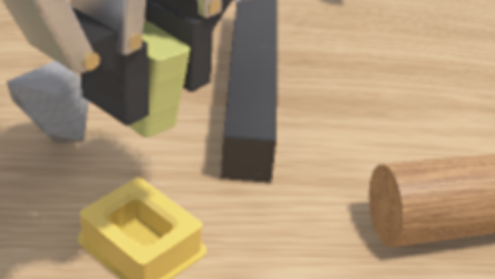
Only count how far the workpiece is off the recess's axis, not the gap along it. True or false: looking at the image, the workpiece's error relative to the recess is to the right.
True
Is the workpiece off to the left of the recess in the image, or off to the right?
It's off to the right.
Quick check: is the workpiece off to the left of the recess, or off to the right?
It's off to the right.
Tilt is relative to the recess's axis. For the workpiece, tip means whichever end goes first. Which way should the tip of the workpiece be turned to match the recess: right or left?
Right
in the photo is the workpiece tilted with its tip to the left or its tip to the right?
left
